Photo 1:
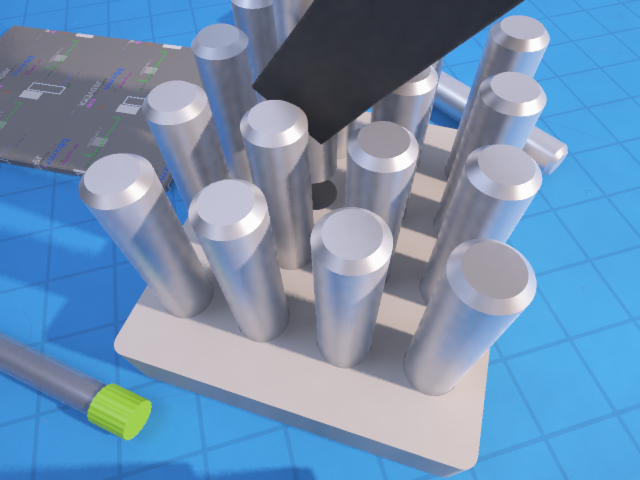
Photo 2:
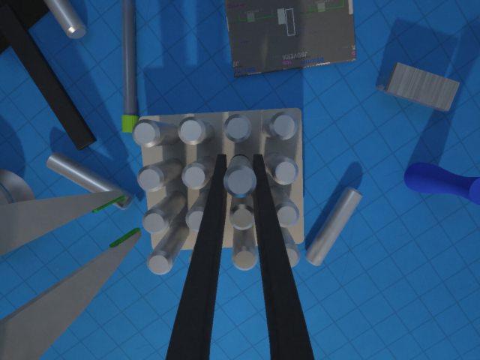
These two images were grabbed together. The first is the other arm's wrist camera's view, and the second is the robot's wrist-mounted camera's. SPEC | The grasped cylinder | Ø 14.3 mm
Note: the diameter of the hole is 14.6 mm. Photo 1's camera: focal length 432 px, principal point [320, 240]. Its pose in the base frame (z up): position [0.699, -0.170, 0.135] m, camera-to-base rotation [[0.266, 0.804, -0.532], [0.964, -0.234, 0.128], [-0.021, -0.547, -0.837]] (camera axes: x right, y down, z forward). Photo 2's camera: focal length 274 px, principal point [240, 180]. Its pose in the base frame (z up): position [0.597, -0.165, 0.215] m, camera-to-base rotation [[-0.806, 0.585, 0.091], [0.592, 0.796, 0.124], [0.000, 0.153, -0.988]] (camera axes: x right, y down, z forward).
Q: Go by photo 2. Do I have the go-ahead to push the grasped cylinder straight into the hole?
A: Yes. It's lined up and straight, so push it straight in.
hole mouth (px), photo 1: [315, 192]
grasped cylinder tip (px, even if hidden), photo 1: [314, 169]
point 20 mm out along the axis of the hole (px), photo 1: [313, 150]
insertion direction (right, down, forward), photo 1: [0.02, 0.55, 0.84]
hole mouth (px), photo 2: [240, 164]
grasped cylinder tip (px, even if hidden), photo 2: [239, 166]
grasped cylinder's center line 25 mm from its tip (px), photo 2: [239, 170]
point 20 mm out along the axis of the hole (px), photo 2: [240, 167]
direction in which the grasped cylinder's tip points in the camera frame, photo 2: [0.00, -0.15, 0.99]
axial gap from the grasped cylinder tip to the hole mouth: 11.4 mm
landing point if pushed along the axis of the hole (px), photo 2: [239, 164]
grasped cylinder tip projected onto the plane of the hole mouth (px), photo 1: [315, 192]
